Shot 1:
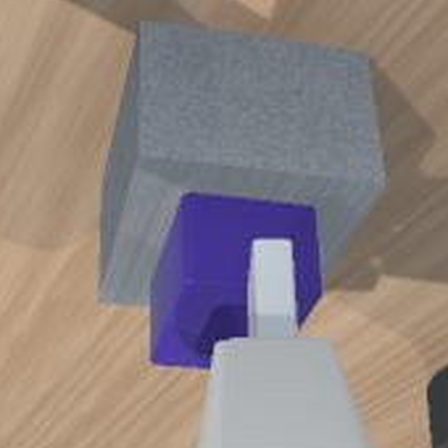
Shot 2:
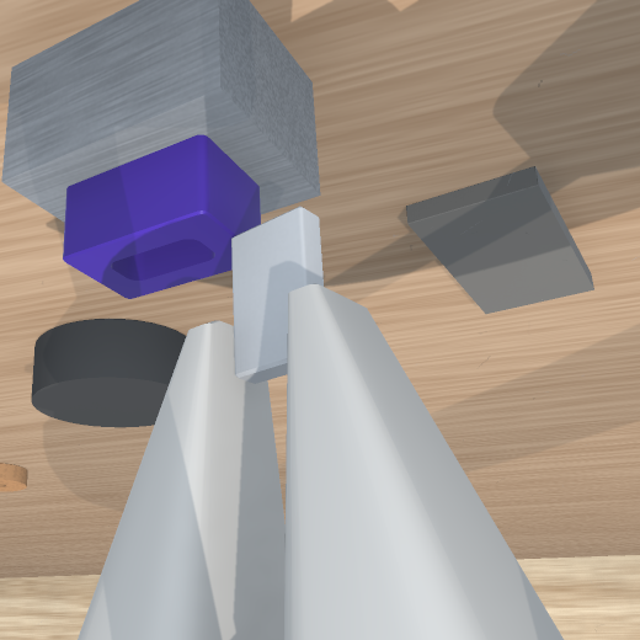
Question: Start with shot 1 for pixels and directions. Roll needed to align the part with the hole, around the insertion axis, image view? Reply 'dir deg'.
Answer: cw 12

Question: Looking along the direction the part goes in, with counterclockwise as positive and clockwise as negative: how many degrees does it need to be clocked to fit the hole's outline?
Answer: -12°

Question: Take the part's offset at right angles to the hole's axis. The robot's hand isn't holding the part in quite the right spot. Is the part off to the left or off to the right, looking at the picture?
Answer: It's off to the right.

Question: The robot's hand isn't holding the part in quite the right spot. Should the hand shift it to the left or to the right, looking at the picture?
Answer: It should shift it to the left.

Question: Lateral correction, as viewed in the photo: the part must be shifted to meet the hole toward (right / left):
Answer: Left

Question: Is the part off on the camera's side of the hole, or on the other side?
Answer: the camera's side

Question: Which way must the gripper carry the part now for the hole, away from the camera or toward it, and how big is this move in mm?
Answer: Away from the camera, 20.9 mm.
